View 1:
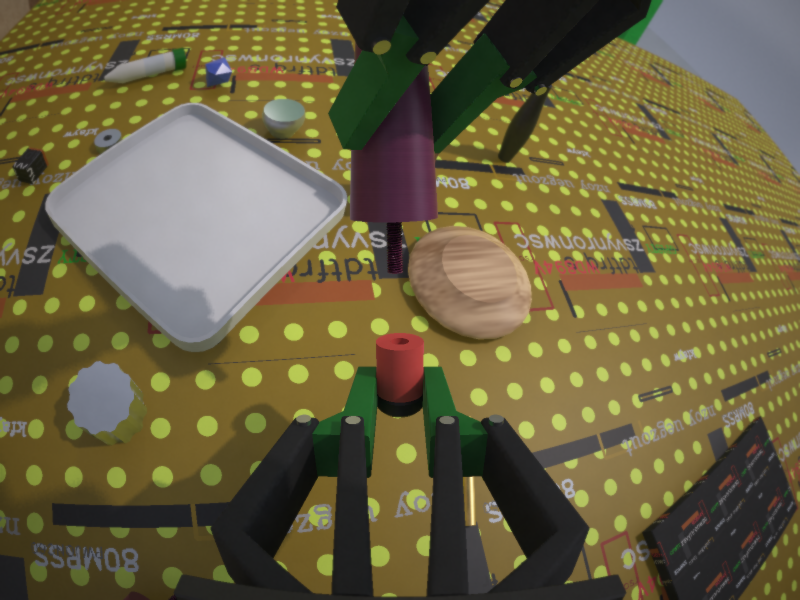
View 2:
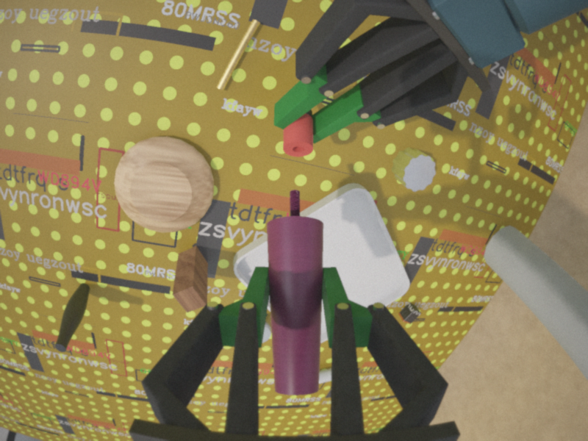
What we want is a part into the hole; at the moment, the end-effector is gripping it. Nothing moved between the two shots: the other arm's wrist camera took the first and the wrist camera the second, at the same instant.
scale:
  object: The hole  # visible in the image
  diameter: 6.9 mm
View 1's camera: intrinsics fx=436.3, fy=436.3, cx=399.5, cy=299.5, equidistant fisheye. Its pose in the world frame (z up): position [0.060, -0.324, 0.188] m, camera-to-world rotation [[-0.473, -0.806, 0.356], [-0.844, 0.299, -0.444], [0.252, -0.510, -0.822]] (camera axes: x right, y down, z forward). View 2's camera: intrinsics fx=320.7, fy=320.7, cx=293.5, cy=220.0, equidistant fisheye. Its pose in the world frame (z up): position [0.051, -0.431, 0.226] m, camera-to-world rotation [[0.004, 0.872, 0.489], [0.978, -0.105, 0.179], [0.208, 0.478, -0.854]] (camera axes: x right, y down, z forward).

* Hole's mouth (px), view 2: (298, 149)
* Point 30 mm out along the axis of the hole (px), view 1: (399, 261)
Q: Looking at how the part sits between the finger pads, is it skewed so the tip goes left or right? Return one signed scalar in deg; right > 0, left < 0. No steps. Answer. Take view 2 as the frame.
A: -1.0
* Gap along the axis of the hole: 25 mm
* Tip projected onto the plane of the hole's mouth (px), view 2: (295, 153)
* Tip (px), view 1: (395, 272)
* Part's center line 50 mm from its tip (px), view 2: (295, 278)
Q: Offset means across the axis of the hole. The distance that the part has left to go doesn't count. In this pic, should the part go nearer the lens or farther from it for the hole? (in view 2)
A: Nearer
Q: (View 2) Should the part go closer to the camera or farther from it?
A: Closer
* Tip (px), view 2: (294, 191)
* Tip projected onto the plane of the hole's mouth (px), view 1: (395, 336)
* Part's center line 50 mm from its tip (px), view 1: (392, 134)
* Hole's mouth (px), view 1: (399, 341)
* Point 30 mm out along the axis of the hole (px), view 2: (298, 196)
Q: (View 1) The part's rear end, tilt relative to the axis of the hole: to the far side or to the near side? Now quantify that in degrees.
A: Near side, 0.5°
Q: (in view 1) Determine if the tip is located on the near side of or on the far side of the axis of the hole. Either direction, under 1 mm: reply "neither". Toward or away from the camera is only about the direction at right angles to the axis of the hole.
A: Far side
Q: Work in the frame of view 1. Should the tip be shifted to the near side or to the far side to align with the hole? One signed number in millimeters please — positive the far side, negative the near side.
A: -5
